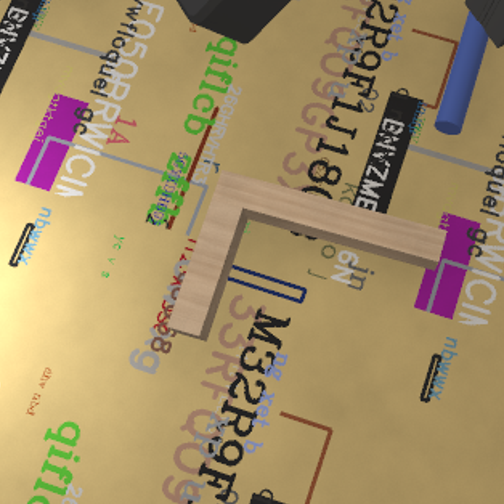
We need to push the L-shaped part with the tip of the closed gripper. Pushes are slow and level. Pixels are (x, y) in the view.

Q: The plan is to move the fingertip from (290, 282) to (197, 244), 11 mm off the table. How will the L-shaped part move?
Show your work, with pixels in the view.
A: In the view, it goes mostly left.
The center of mass is at (285, 238).
The push's line passes below the center of mass.
Pushing left, below the center of mass, turns it clockwise.
Answer: It slides, and turns clockwise by about 10° (seen from above).
